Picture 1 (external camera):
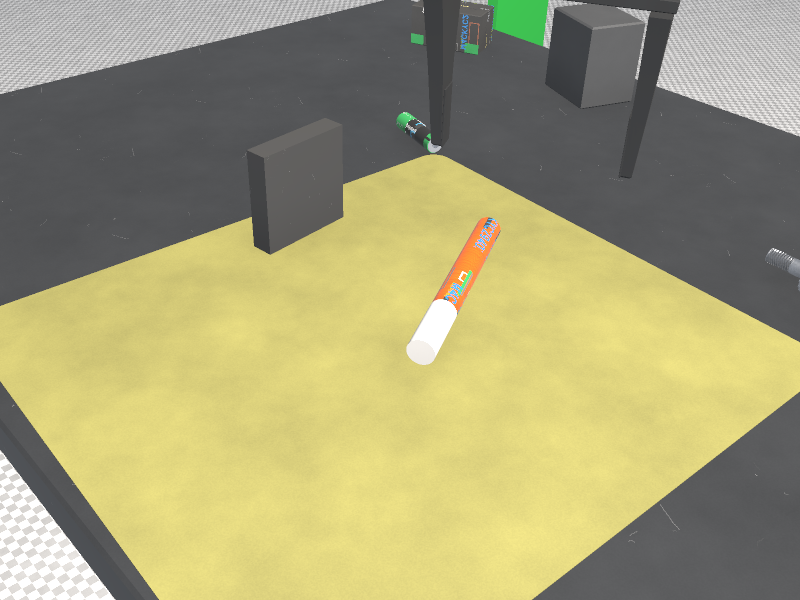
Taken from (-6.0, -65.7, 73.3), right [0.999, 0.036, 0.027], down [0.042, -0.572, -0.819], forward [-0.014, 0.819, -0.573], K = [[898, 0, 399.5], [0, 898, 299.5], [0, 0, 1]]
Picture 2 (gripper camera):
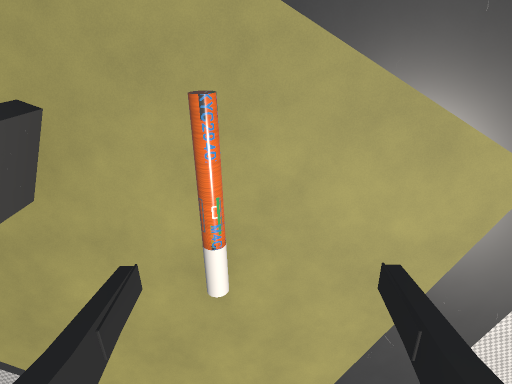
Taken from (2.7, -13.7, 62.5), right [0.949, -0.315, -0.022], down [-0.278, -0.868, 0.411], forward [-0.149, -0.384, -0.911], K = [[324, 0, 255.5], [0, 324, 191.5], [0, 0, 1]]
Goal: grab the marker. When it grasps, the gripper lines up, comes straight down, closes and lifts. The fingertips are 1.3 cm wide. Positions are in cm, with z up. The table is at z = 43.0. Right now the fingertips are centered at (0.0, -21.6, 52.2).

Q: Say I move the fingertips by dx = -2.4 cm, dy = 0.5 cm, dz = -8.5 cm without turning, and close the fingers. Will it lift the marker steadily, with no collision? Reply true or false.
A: true
